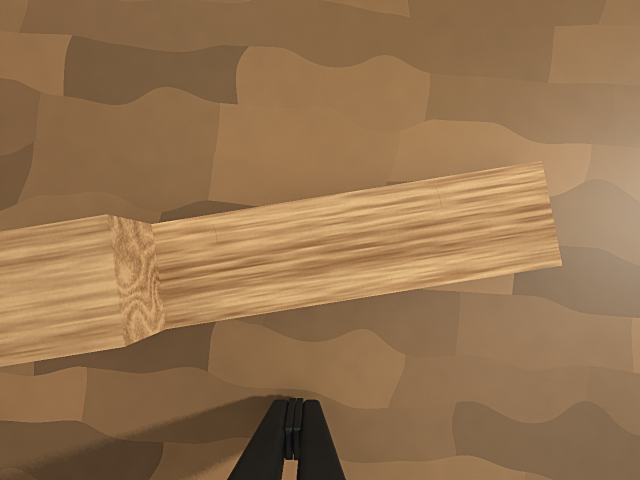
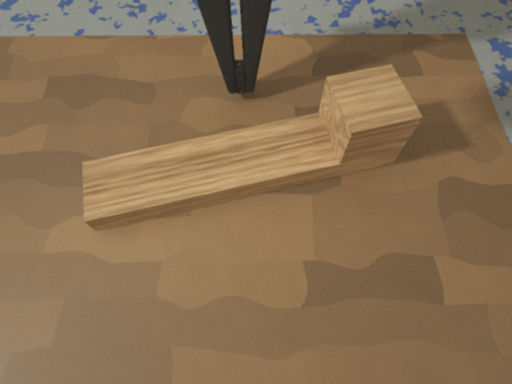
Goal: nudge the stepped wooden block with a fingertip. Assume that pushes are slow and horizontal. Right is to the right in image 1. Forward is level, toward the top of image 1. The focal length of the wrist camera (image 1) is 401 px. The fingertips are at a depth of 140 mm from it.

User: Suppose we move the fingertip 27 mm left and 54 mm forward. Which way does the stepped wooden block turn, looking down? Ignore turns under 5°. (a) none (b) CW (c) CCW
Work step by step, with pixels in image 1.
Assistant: The push goes from (296, 411) to (222, 255).
In image 1, it goes mostly up.
The center of mass is at (243, 262). Projected to the push's height, it's at (248, 262).
The push's line passes left of the center of mass.
Pushing up, left of the center of mass, turns it clockwise.
Answer: b

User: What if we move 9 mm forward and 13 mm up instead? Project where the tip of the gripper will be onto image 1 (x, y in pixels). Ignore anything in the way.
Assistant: (293, 398)

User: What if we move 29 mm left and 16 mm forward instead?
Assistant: (213, 365)

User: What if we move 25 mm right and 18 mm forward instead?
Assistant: (368, 360)

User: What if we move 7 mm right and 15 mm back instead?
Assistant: (316, 456)
